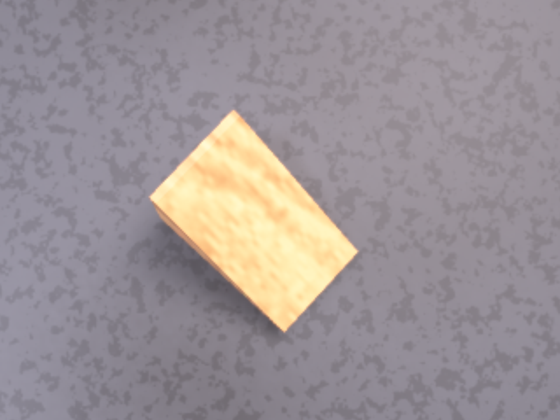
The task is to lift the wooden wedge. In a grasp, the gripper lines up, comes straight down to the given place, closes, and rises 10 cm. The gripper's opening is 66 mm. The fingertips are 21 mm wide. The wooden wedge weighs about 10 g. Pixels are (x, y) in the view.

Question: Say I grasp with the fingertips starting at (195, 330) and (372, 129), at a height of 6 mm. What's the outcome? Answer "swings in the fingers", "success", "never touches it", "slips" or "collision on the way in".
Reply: success
